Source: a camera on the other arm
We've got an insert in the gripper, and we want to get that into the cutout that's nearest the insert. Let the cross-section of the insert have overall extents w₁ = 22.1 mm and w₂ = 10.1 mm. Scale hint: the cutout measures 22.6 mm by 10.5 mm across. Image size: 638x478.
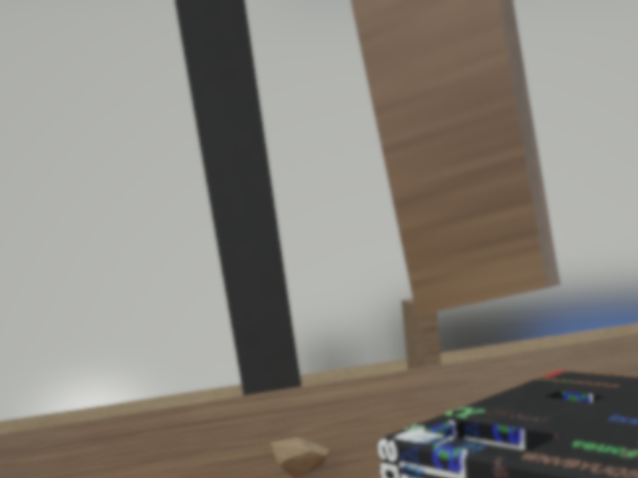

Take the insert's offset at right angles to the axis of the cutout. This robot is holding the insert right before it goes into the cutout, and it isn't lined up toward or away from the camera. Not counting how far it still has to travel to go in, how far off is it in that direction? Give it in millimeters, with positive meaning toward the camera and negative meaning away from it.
+2.2 mm

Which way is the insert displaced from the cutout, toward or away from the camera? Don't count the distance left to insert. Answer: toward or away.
toward

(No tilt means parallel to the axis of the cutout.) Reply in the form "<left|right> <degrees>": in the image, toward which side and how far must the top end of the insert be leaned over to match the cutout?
right 7

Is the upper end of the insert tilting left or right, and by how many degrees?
Left, 7 degrees

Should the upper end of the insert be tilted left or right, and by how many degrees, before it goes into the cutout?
Right, 7 degrees

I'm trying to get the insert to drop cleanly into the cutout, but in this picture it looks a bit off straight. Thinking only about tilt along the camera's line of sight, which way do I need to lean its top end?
Toward the camera
